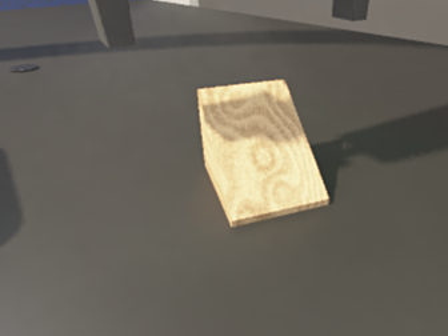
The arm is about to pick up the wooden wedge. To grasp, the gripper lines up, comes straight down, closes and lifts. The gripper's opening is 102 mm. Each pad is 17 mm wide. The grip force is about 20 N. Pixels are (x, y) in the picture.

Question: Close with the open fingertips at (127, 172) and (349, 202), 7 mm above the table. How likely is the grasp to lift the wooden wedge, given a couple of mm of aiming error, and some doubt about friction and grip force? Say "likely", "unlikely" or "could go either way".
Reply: could go either way
